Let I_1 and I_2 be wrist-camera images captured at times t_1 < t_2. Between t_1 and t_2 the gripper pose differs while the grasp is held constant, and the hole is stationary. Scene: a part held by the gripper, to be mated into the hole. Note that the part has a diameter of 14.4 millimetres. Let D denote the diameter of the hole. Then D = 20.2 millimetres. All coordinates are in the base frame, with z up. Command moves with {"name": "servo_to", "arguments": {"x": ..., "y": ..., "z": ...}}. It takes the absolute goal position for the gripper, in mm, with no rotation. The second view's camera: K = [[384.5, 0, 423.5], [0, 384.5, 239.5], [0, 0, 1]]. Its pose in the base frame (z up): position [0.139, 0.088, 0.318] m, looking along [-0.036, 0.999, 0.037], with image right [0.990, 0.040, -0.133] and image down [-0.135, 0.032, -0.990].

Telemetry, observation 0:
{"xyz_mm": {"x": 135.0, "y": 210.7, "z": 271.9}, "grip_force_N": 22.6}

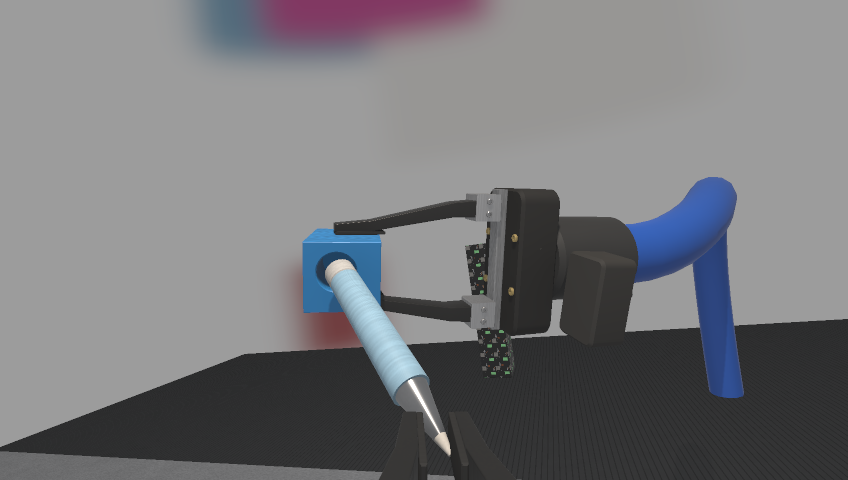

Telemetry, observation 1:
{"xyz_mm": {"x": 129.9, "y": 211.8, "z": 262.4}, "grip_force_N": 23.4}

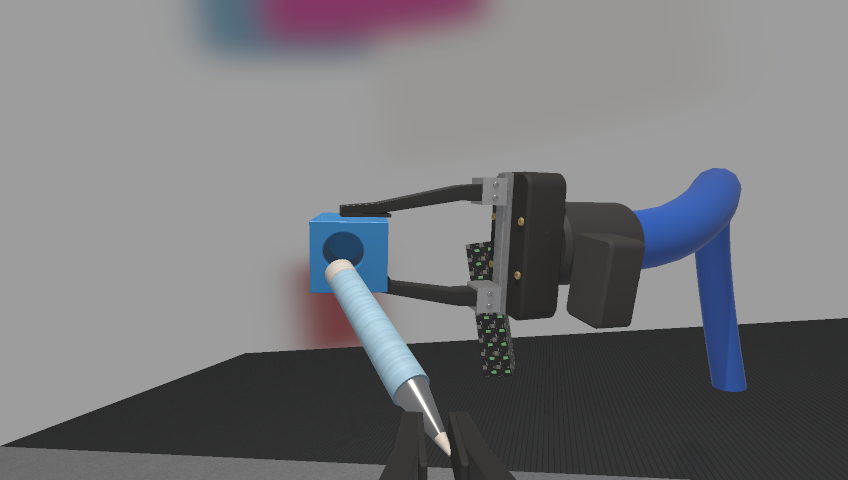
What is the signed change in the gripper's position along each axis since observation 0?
{"x": -5.1, "y": 1.1, "z": -9.5}
